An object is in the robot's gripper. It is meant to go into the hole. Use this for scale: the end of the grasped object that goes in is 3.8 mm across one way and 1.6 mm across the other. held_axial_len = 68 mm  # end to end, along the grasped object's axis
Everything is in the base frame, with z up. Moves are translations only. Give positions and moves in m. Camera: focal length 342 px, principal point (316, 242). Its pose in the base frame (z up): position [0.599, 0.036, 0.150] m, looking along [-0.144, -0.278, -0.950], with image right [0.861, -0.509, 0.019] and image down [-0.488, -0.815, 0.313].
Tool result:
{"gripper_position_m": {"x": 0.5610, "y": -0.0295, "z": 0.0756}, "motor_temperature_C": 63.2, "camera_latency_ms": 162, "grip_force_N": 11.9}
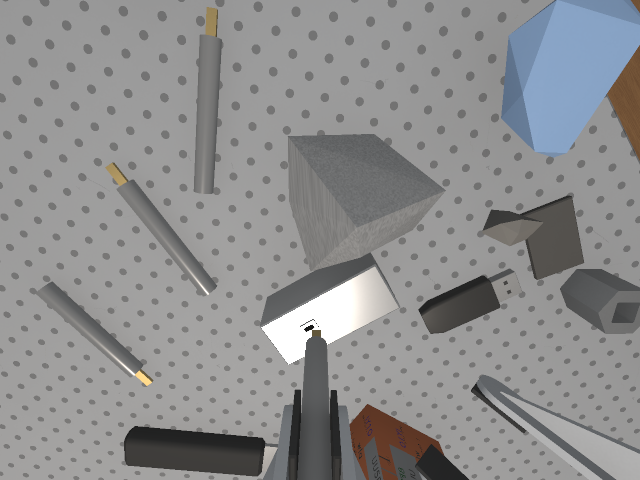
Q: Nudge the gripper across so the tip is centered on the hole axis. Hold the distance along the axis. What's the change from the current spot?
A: {"x": -0.0033, "y": 0.0001, "z": 0.0000}
